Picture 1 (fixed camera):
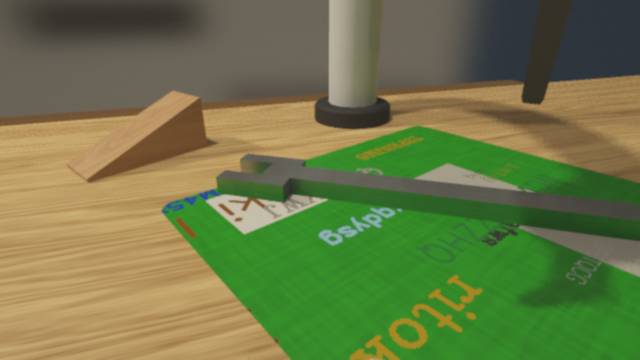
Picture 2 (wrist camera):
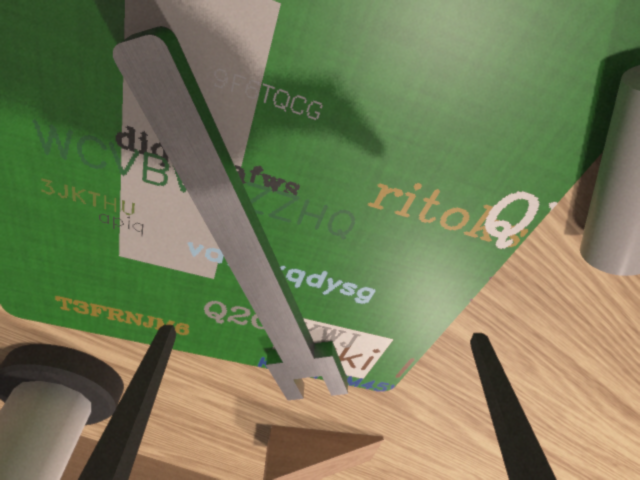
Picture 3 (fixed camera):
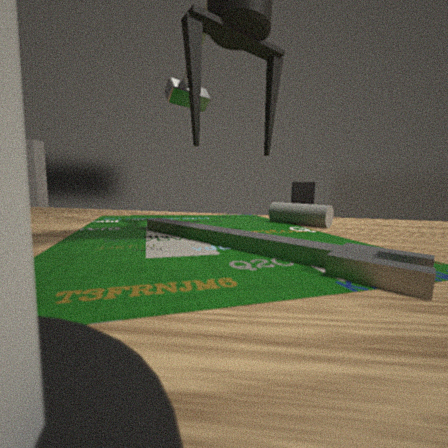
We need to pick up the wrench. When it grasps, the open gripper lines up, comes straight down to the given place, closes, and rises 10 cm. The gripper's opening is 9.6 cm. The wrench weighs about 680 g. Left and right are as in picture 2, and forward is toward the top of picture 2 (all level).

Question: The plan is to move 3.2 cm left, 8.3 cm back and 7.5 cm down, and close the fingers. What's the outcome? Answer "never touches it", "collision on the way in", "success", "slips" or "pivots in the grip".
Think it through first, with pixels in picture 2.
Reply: Open fingertips: (190, 311) and (351, 315)
Their height above the table: 1.9 cm
Way in: clear.
Between the pads: nothing. They close 0.6 cm short of it.
Answer: never touches it
